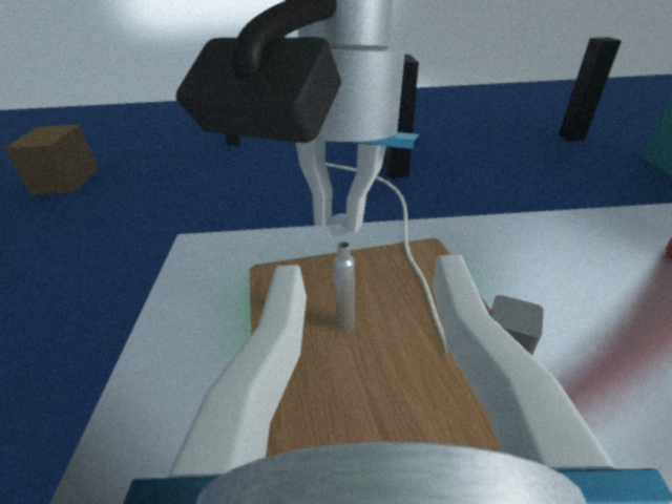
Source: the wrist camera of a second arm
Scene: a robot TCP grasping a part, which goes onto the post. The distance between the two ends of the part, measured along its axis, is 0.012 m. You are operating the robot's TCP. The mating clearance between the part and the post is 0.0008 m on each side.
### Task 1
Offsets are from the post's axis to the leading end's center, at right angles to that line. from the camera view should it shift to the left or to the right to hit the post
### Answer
to the right

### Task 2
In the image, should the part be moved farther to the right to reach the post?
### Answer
Yes

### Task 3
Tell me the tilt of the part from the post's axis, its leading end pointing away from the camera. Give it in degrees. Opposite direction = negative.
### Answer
-8
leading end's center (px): (341, 230)
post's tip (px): (343, 245)
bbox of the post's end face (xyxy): [336, 241, 350, 249]
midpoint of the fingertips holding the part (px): (338, 224)
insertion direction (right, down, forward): [0.04, 0.79, 0.61]
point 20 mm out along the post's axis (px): (342, 226)
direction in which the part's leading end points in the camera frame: [0.30, 0.83, 0.47]
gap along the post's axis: 14 mm
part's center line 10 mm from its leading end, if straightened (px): (341, 221)
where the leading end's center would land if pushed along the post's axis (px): (341, 243)
